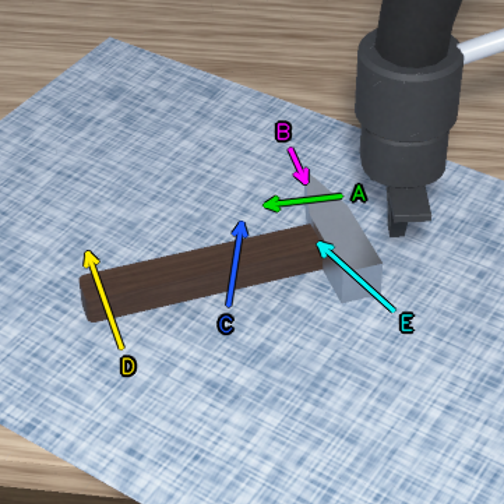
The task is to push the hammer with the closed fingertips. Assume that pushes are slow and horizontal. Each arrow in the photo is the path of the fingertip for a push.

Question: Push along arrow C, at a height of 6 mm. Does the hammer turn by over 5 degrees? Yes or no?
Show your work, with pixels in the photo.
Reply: The push goes from [228, 305] to [241, 223].
In the photo, it goes mostly up.
The center of mass is at [325, 244]. Projected to the push's height, it's at [325, 253].
The push's line passes left of the center of mass.
Pushing up, left of the center of mass, turns it clockwise.
Answer: Yes
